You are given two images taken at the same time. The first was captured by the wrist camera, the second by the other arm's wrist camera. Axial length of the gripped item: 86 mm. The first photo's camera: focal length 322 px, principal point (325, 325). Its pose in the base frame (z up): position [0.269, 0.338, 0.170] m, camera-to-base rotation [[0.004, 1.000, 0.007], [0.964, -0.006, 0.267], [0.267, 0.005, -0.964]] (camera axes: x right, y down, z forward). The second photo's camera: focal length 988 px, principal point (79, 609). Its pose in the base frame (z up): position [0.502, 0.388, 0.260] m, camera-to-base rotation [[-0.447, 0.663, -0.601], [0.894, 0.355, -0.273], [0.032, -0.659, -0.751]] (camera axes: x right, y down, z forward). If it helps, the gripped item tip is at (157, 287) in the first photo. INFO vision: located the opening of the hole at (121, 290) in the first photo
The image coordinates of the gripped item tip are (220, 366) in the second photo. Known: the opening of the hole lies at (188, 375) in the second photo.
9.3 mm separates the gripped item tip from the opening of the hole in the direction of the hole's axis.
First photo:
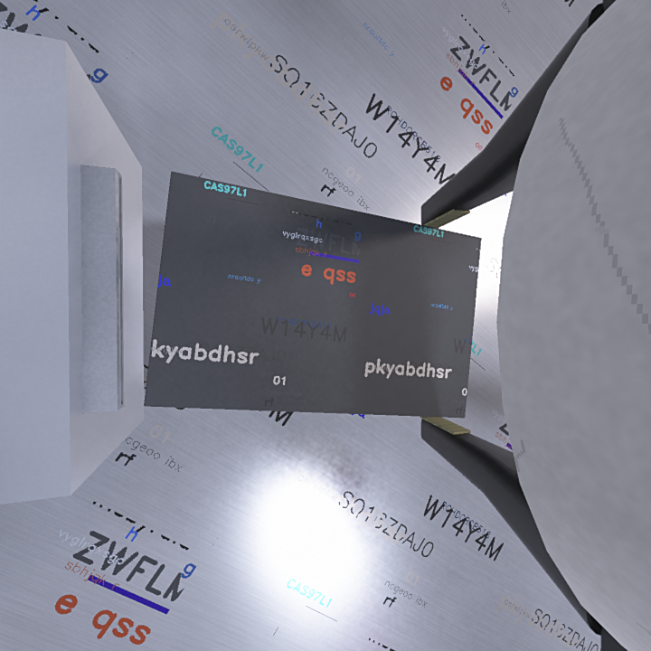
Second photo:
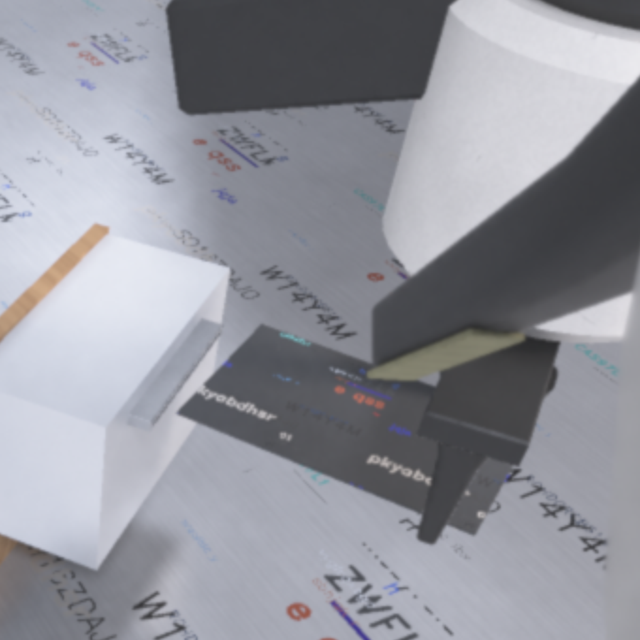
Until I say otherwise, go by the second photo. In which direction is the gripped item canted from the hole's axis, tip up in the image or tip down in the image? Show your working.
Tip at (220, 366)
50 mm back along its center line: (380, 427)
If it were straight, that would be at (386, 417)
The difference has a component of 11.6 px down in the image
At about 3.71 px/mm, that's 11.6 / 3.71 = 3.1 mm
Its back end leans asin(3.1 / 50) = 4° that way, so its tip points up in the image
Answer: Up
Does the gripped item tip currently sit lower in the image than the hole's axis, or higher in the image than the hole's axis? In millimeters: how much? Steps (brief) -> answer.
Tip at (220, 366), hole at (188, 375)
Gap along the axis ≈ 9.3 mm
Pushed straight in, it lands at (191, 357)
Its miss has a component of 18.2 px up in the image
Scale that way ≈ 3.45 px/mm
Offset = 18.2 / 3.45 = 5.3 mm
Answer: 5.3 mm higher
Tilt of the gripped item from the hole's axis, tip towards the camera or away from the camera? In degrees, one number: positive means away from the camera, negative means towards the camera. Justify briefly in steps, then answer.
If it were straight, the gripped item would be seen about 77° from end-on
It's seen about 72° from end-on
Its back end leans 77 - 72 = 5° towards the camera, so its tip points away from the camera
Answer: +5
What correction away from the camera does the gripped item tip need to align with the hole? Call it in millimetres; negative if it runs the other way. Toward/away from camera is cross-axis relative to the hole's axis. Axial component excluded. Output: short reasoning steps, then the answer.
The second photo: tip at (220, 366), hole at (188, 375)
The first photo: tip at (157, 287), hole at (121, 290)
Let g be the gap along the axis, d the offset away from the second photo's camera, and s the offset downward in the second photo
s ≈ -5.3 mm
In the second photo it looks 8.1 mm out along the axis: 0.97 g + 0.25 d = 8.1
In the first photo it looks -0.8 mm across the axis (down is positive): -0.76 d + 0.66 s = -0.8
Solving: g = 9.3 mm, d = -3.6 mm
Answer: +3.6
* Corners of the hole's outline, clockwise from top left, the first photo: (119, 179), (121, 182), (123, 399), (121, 400)
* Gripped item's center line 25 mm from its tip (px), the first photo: (267, 301)
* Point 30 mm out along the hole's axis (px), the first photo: (249, 293)
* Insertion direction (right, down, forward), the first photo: [-0.96, 0.01, -0.27]
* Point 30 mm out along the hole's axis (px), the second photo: (282, 405)
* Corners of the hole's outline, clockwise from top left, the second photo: (220, 331), (219, 334), (153, 425), (154, 421)
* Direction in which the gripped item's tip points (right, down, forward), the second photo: [-0.84, -0.42, 0.34]
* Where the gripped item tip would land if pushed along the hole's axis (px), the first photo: (111, 286)
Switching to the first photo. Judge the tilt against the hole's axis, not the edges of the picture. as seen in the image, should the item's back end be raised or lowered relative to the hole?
it should be raised.
